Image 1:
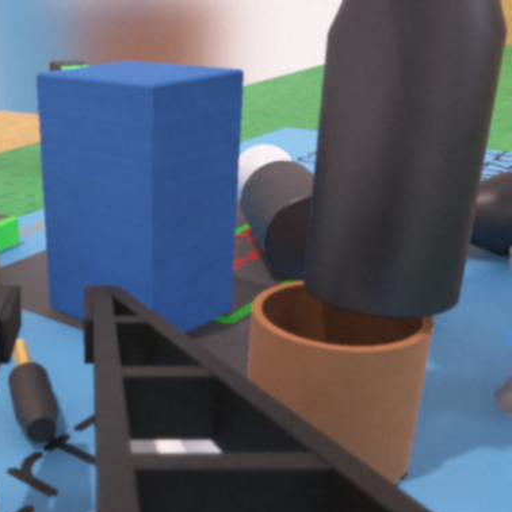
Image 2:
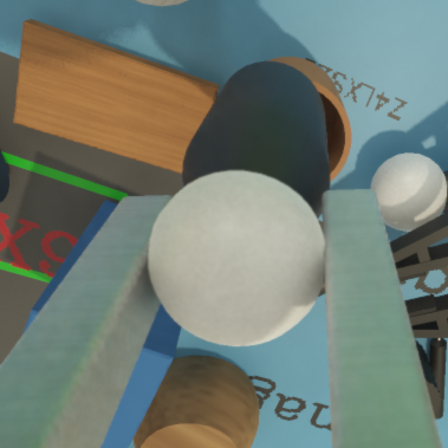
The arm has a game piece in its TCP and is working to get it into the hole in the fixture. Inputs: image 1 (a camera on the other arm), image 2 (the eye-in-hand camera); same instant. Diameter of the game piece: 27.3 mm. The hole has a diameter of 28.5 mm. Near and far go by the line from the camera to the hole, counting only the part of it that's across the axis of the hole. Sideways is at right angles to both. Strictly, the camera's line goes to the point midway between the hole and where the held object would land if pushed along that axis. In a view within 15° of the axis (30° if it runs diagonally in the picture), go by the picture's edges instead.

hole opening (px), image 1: (339, 311)
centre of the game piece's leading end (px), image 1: (378, 291)
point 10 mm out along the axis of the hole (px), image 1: (345, 261)
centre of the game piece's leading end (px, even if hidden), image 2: (271, 117)
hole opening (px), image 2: (292, 139)
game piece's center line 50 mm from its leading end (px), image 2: (255, 190)
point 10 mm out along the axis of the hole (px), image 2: (292, 150)
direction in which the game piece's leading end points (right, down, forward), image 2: [-0.06, -0.51, 0.86]
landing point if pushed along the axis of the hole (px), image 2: (271, 114)
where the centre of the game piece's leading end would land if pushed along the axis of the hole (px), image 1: (376, 304)

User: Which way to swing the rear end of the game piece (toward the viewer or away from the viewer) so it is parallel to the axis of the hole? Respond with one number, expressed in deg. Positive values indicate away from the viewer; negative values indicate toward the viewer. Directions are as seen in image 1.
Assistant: -2.7

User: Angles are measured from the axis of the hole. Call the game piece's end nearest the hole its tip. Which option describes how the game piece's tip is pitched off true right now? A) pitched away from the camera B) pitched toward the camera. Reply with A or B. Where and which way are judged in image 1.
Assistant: B

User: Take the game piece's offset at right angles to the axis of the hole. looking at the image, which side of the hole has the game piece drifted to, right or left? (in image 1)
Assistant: right

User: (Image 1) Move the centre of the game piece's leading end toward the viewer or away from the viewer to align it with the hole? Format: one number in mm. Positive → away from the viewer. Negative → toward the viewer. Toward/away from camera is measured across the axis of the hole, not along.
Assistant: -5.3

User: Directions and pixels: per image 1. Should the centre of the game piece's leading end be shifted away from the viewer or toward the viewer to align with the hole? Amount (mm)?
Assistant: toward, 5.3 mm

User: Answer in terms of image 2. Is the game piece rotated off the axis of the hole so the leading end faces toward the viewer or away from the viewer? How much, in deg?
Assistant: toward, 0.2°
